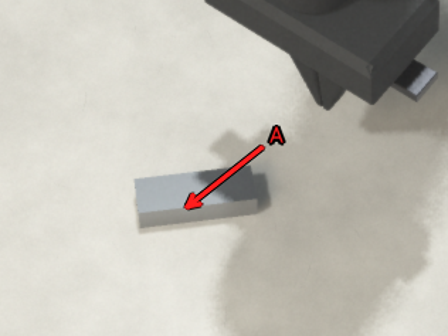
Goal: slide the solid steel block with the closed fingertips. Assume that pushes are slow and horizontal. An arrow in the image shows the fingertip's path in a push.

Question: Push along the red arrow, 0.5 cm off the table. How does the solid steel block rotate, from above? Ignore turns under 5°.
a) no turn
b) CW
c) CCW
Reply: b
